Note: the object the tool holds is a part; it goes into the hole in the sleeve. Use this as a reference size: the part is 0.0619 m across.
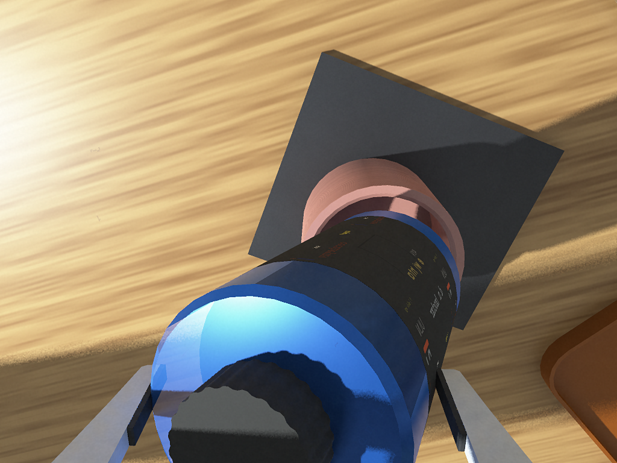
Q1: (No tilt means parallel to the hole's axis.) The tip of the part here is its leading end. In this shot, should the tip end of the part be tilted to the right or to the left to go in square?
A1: It should be tilted to the left.

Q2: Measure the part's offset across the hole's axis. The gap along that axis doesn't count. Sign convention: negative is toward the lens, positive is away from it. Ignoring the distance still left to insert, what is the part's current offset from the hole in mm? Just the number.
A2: -1.6

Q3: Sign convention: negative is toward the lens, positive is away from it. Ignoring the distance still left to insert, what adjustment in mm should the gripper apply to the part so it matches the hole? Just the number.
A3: 1.6

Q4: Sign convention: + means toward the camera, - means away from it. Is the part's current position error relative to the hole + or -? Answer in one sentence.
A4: The error is +.

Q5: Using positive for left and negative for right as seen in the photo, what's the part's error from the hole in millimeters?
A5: +1.3 mm

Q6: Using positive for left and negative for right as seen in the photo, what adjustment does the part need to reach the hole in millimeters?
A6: -1.3 mm

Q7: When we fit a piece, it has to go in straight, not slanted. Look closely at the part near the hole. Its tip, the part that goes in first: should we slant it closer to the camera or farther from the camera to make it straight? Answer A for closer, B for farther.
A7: A

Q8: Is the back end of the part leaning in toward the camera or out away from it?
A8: toward

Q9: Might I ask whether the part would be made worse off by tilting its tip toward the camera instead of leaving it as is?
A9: No
